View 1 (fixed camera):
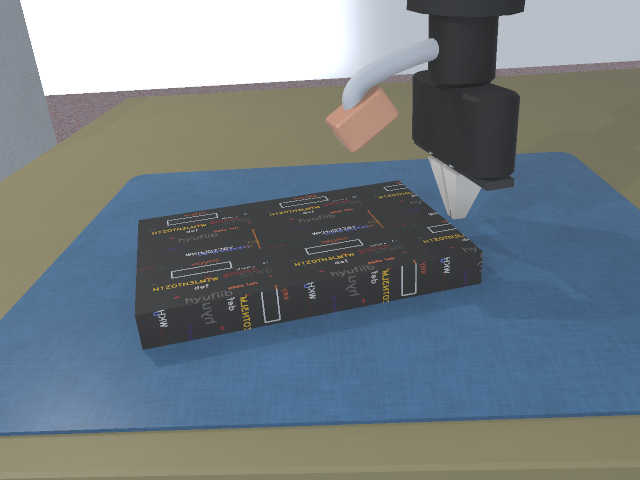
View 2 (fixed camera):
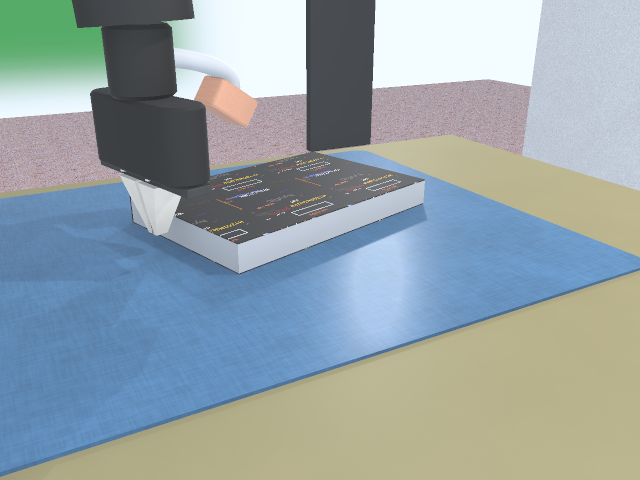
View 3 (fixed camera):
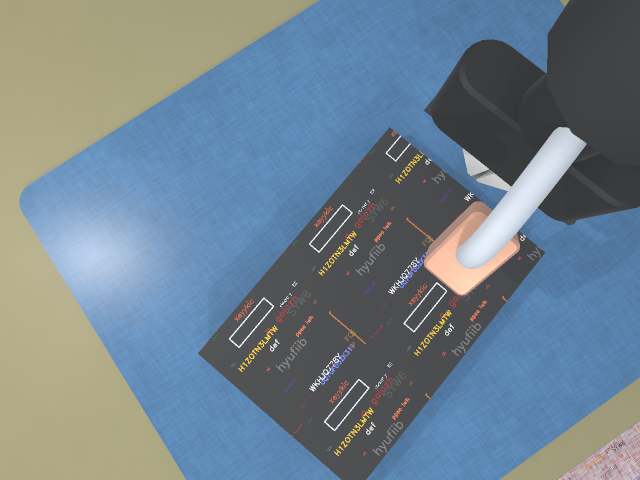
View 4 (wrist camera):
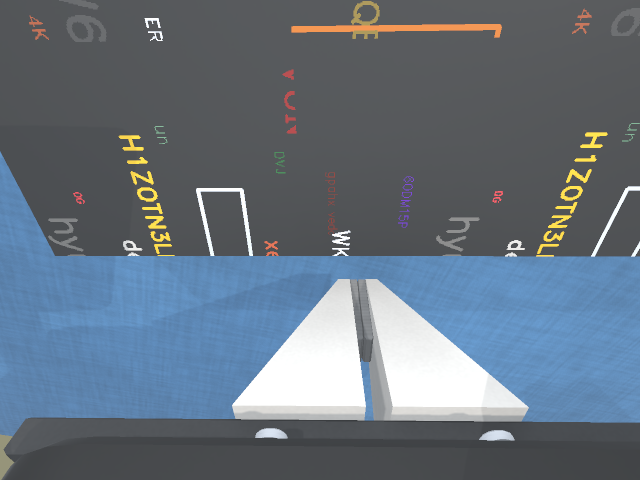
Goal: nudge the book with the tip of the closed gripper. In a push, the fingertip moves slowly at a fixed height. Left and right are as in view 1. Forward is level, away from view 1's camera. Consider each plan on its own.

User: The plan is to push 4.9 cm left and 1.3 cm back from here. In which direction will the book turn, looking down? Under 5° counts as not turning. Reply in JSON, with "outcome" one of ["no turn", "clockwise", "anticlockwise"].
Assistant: {"outcome": "no turn"}

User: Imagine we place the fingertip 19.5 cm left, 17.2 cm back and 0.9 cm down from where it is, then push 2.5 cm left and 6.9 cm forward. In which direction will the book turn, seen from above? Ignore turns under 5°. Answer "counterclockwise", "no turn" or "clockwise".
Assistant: clockwise

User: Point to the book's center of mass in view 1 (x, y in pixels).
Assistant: [294, 249]
